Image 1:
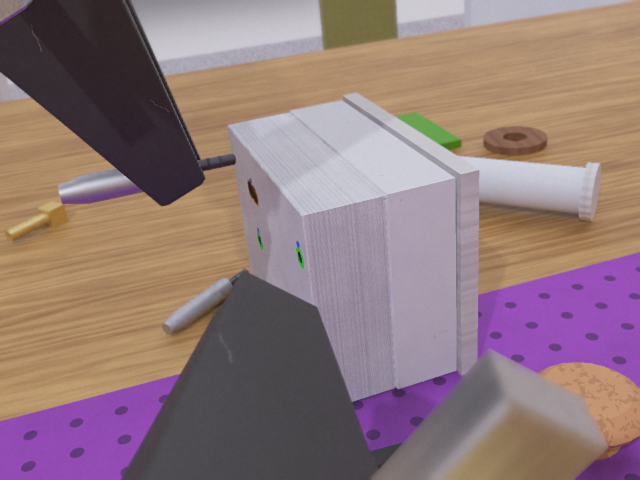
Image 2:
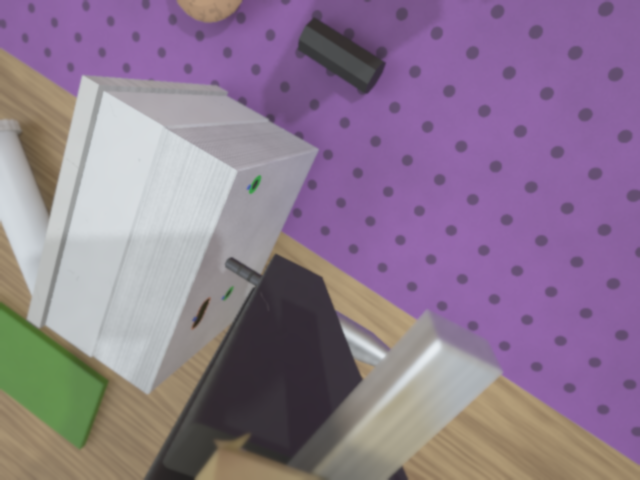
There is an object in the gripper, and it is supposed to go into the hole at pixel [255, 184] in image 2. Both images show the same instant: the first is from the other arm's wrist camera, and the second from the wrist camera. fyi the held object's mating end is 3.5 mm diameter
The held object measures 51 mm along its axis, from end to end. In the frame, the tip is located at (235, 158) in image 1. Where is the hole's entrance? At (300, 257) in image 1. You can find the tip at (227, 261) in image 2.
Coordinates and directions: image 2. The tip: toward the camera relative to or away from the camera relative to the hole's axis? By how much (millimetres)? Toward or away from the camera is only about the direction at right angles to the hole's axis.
24.1 mm toward

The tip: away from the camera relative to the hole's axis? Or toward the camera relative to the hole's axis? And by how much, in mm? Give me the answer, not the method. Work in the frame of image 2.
24.1 mm toward

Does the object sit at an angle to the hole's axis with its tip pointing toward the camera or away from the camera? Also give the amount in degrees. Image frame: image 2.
1° away

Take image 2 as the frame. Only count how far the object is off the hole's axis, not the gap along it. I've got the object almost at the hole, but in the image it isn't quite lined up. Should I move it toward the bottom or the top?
top

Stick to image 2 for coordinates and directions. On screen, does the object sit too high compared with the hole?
No
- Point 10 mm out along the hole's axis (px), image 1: (269, 265)
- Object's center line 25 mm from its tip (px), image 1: (151, 175)
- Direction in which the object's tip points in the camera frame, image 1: [0.93, -0.23, 0.28]
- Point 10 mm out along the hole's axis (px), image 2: (280, 199)
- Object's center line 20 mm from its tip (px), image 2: (288, 298)
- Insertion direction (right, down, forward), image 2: [-0.85, -0.51, 0.15]
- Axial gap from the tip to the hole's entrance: 13.3 mm
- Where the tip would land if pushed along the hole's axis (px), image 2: (188, 236)
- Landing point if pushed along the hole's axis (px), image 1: (277, 149)

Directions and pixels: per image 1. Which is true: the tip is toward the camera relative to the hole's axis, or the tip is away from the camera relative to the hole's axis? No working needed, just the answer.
Toward

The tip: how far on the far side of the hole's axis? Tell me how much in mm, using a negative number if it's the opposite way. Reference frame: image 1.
-3.8
